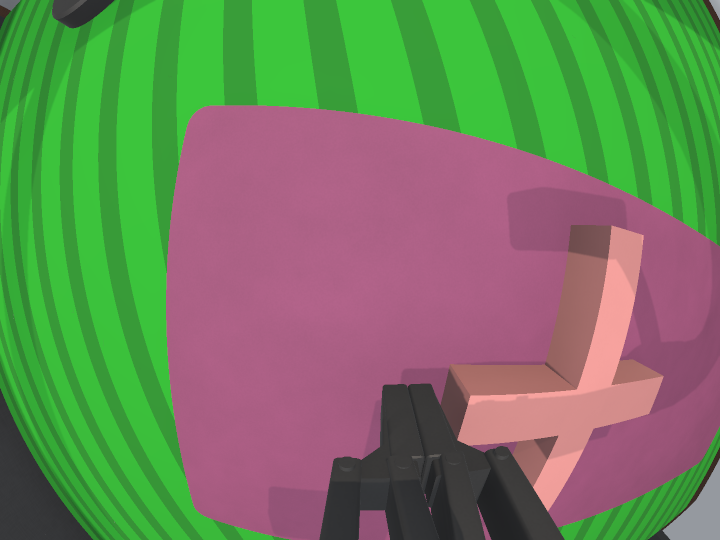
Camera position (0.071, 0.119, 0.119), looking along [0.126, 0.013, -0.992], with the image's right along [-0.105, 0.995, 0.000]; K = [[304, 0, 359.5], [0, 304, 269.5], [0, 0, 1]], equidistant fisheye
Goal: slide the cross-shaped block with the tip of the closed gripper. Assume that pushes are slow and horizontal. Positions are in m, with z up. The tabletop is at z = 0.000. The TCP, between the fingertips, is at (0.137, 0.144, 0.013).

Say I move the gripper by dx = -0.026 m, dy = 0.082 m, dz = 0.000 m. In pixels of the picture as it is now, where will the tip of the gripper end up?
(580, 349)

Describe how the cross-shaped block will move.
It slides, and turns clockwise by about 20° (seen from above).

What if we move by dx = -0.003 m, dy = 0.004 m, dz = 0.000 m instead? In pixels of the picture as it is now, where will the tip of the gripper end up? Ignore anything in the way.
(416, 398)

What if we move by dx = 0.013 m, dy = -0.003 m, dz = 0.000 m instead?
(392, 427)

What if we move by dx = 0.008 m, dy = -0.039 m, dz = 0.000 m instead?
(307, 411)

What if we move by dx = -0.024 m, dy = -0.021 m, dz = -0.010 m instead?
(361, 336)

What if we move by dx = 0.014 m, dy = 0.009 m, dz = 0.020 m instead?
(428, 461)
